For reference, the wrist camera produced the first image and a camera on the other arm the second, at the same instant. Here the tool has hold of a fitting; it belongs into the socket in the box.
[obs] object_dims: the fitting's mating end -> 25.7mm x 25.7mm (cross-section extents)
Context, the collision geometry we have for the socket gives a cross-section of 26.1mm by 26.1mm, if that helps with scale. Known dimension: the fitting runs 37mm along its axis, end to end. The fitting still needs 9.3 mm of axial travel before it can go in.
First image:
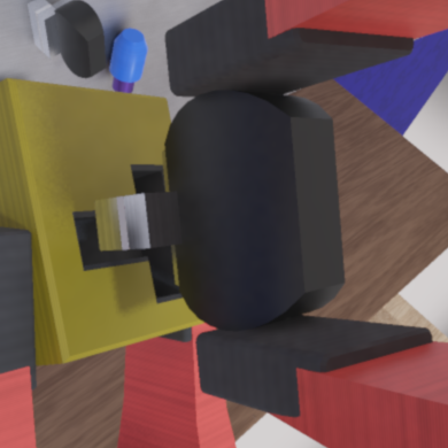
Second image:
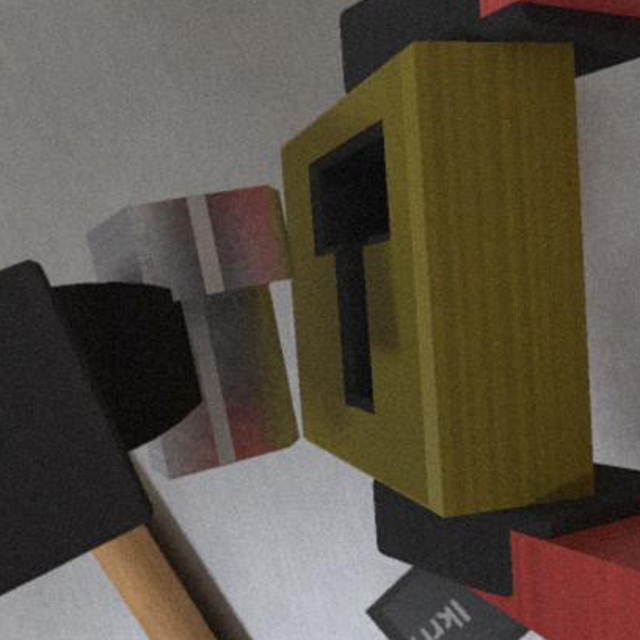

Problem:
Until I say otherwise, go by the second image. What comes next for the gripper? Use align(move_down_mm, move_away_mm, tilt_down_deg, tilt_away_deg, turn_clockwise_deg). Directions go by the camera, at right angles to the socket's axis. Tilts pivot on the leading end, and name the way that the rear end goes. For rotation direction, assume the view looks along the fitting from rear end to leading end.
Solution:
align(-3.9, -1.4, -7, 7, 0)
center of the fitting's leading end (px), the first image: [152, 220]
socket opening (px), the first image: [132, 235]
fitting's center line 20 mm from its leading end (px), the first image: [232, 212]
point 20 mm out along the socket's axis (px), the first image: [212, 215]
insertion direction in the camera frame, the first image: [-0.77, 0.13, 0.63]
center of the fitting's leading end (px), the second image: [264, 322]
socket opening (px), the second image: [349, 278]
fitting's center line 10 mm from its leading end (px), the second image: [171, 342]
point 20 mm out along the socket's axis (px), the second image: [158, 291]
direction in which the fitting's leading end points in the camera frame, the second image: [0.89, -0.23, 0.39]
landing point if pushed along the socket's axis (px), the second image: [348, 315]
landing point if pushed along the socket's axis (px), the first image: [117, 229]

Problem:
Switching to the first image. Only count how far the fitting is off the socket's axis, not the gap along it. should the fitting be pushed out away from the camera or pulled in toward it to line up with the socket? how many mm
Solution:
pushed out away from the camera, 3.7 mm

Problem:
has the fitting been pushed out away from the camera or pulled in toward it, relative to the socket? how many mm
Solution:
pulled in toward the camera, 3.7 mm
